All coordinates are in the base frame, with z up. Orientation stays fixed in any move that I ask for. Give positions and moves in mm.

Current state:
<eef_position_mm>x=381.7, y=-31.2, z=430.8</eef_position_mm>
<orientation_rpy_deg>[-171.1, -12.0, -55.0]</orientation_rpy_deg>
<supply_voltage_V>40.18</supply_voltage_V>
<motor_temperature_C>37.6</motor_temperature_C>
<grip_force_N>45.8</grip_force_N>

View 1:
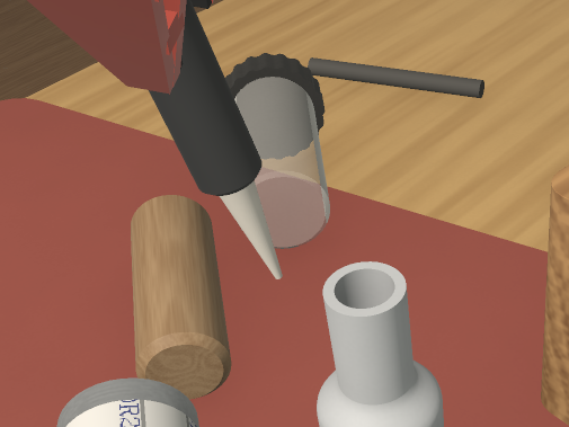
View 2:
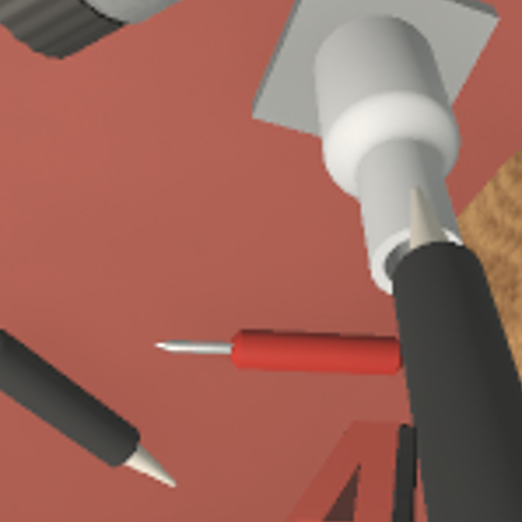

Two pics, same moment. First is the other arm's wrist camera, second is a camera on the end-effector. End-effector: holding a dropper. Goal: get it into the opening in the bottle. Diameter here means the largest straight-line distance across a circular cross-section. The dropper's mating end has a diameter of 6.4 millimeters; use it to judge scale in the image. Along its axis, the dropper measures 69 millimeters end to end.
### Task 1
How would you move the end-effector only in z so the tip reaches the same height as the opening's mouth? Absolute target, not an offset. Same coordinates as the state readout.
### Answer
x=381.7, y=-31.2, z=429.6
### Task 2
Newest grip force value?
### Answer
45.8 N
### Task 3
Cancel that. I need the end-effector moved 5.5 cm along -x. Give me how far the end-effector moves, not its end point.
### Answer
x=-55.0, y=0.0, z=0.0
